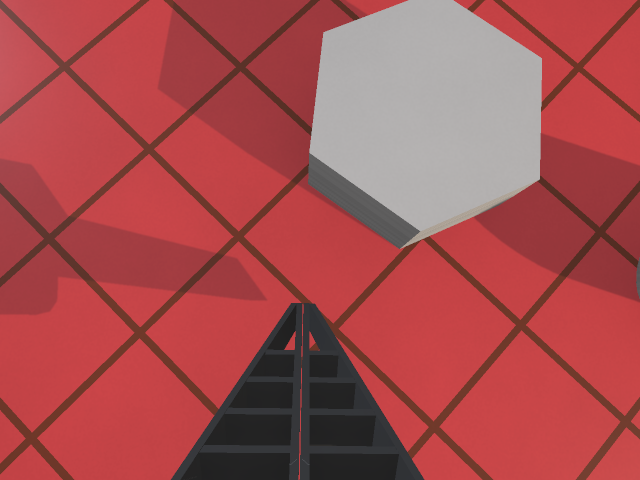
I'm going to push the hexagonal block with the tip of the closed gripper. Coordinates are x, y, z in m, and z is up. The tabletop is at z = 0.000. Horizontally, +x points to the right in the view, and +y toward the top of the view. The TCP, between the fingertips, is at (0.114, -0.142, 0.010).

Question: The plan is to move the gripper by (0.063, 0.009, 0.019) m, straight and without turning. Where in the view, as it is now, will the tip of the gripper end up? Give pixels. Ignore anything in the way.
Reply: (577, 272)

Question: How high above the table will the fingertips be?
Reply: 0.029 m

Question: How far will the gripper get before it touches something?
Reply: All the way

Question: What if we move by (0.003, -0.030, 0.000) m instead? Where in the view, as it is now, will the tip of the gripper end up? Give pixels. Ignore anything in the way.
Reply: (315, 438)
